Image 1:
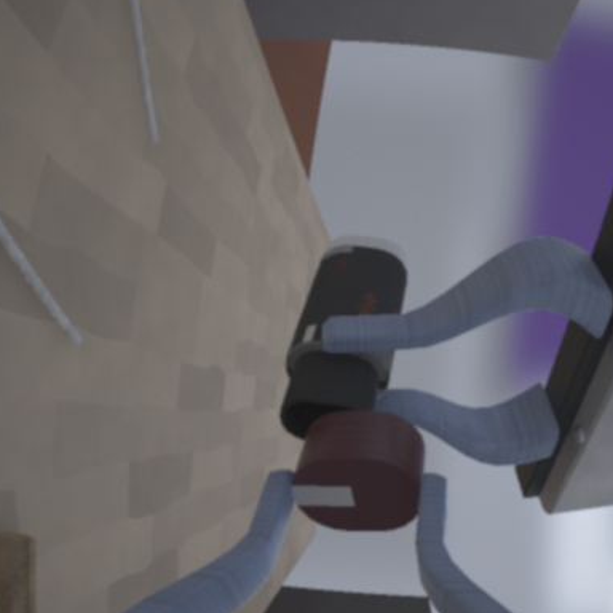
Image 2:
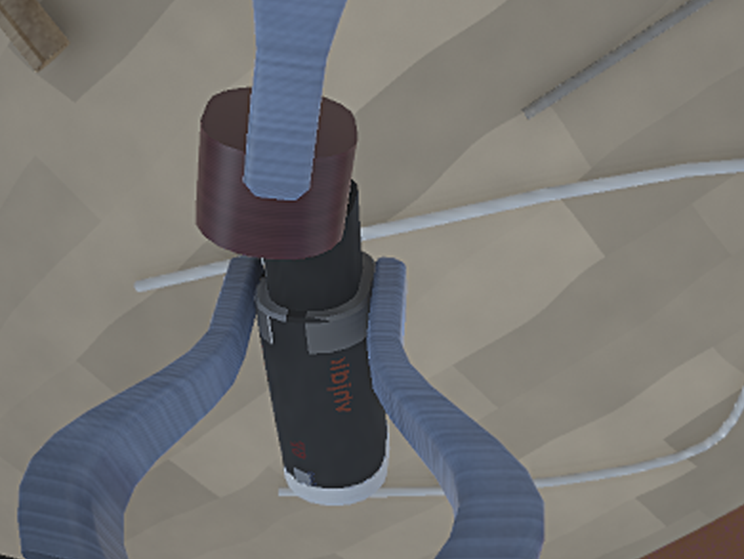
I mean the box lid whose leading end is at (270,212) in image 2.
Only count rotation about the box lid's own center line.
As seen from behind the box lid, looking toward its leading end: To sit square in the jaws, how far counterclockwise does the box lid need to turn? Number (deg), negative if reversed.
-2
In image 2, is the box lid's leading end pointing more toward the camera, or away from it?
away
